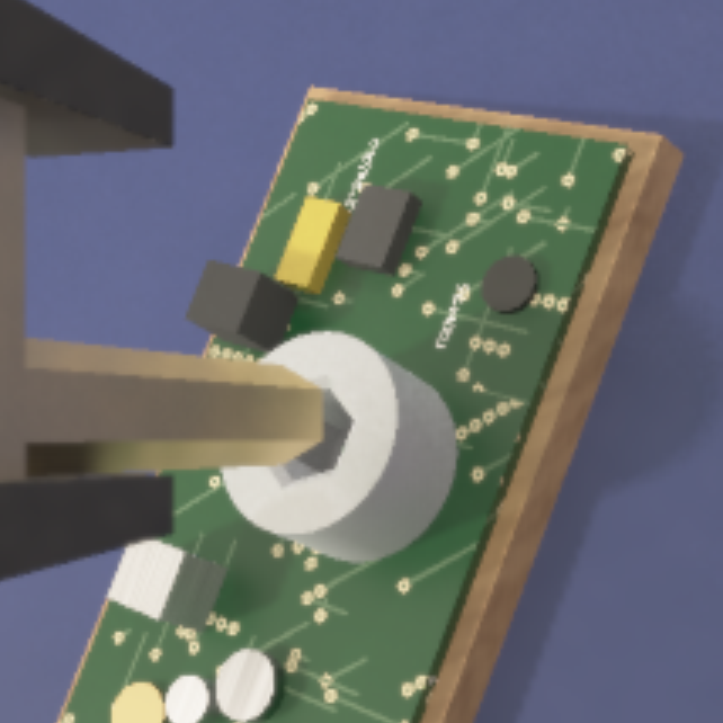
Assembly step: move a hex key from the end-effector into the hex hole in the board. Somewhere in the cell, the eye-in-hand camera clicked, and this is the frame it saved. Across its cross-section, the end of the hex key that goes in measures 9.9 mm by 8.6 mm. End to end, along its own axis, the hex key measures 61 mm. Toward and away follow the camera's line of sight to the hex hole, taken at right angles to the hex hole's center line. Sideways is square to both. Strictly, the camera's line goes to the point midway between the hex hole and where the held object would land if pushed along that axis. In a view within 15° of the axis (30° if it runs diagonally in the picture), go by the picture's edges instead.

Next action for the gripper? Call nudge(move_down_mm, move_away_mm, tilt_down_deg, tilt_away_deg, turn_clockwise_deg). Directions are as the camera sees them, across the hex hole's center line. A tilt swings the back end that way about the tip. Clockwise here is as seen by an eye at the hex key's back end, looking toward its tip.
nudge(0.5, 4.0, -10, 18, 16)
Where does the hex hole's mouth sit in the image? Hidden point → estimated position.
(305, 431)
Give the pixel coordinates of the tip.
(285, 415)
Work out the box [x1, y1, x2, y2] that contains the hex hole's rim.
[266, 386, 346, 476]
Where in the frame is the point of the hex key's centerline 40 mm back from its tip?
(75, 408)
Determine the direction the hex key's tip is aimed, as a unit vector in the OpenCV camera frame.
[0.36, 0.00, 0.93]
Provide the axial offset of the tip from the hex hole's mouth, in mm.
9 mm
